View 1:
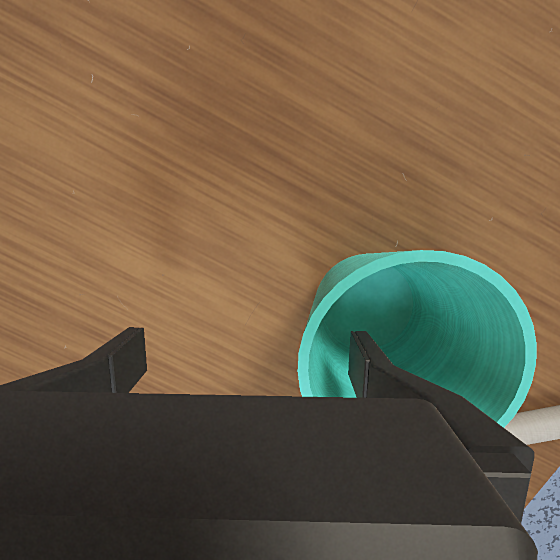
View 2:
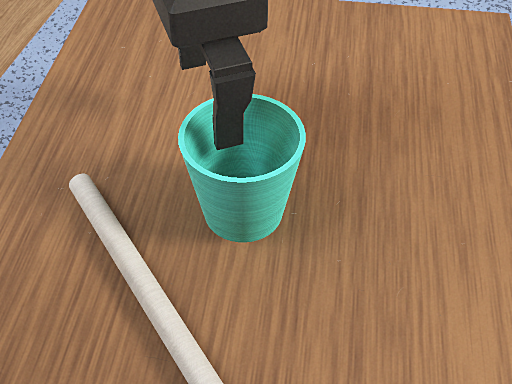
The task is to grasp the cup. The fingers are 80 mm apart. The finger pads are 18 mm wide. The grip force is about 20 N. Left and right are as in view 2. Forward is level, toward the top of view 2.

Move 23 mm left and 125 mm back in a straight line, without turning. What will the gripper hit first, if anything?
The cup
